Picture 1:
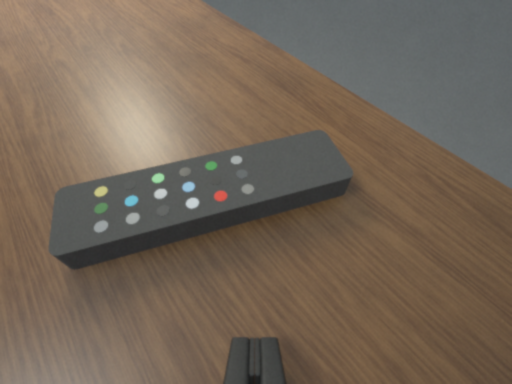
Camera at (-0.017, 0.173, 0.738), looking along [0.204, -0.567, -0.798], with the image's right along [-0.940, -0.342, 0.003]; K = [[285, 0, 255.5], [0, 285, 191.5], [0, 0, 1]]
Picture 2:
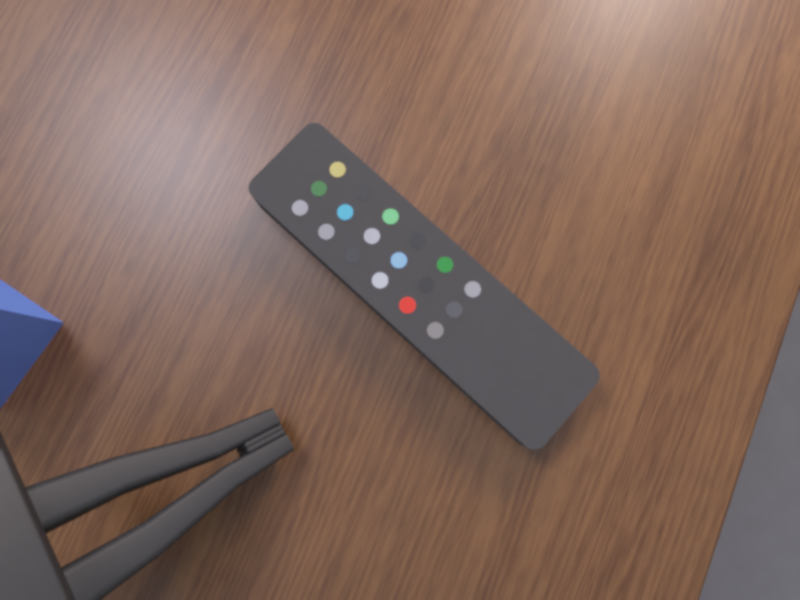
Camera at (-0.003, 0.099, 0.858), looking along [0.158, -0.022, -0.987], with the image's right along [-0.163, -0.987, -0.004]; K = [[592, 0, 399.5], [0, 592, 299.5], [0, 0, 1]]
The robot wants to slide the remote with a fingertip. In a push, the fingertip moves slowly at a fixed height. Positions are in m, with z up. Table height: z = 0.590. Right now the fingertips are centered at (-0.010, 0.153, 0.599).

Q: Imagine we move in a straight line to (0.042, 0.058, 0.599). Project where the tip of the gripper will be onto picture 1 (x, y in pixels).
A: (231, 164)

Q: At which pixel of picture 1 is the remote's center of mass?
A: (211, 191)

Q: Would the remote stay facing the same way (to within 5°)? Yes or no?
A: No

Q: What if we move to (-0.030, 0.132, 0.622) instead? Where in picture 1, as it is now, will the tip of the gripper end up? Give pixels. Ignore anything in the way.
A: (321, 299)

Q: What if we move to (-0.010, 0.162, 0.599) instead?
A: (247, 368)

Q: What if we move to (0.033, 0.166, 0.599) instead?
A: (152, 341)

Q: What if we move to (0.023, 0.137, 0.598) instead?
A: (203, 286)

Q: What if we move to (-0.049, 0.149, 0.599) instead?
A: (347, 374)

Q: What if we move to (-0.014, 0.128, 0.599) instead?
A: (280, 295)
